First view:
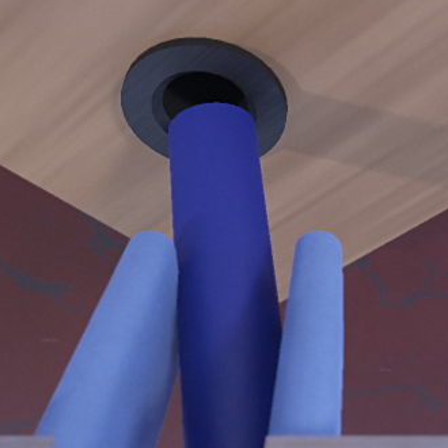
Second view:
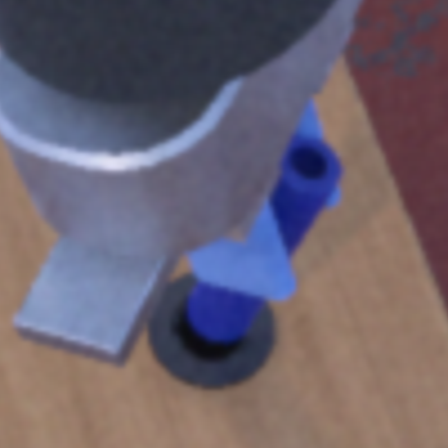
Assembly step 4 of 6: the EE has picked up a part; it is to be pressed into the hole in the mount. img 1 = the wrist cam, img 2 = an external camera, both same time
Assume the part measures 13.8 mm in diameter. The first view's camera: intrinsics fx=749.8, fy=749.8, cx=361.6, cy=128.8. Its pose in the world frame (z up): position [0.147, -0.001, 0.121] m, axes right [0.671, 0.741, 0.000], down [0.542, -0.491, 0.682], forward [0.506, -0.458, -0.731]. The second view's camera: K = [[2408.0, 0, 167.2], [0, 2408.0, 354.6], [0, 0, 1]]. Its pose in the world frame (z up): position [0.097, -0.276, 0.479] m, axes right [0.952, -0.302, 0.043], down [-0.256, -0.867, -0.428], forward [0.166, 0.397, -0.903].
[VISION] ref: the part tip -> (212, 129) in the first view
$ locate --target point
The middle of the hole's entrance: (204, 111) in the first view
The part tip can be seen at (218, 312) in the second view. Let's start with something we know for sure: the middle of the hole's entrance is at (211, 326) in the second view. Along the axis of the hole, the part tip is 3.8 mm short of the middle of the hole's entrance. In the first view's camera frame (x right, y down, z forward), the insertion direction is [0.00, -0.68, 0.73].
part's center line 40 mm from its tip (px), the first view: (234, 374)
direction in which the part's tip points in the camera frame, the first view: [-0.19, -0.79, 0.58]
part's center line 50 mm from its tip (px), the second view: (298, 179)
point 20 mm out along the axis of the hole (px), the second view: (217, 283)
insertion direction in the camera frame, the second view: [-0.04, 0.43, 0.90]
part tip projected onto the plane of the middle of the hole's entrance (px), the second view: (217, 320)
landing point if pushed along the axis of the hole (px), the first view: (215, 114)
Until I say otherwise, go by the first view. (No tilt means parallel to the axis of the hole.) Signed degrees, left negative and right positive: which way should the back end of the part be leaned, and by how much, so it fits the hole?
-13.5°
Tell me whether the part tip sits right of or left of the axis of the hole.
right
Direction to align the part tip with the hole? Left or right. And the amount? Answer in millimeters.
left, 1.9 mm
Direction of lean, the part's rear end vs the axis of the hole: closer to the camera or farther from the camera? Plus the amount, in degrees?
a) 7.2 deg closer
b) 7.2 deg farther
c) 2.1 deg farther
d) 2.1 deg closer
b
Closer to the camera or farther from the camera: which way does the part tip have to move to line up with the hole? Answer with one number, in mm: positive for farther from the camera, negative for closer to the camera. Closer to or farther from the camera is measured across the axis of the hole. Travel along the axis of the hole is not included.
0.0
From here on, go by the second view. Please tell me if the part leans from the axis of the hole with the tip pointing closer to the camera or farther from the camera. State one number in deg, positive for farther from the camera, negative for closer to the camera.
-7.4
